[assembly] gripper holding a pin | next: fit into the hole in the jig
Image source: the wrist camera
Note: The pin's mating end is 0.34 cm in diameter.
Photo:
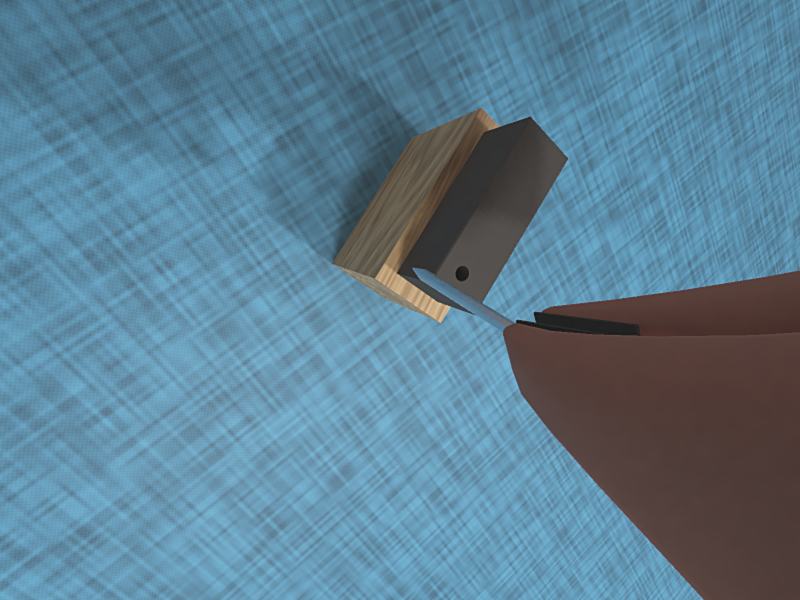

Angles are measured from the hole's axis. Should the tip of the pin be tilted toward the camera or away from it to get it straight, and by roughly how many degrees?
Away from the camera, 15°
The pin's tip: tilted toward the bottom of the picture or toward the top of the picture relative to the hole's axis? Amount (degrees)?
up, 13°
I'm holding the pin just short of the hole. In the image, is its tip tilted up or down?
Up
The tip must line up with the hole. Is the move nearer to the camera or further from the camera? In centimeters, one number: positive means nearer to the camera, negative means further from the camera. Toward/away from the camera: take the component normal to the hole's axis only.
-1.89
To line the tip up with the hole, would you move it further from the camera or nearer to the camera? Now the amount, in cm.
further, 1.89 cm
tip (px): (413, 268)
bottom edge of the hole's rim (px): (460, 281)
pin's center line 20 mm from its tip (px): (457, 295)
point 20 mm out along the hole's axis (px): (500, 281)
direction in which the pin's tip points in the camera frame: [-0.56, -0.41, 0.72]
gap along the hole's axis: 0.27 cm
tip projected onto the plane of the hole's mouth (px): (409, 267)
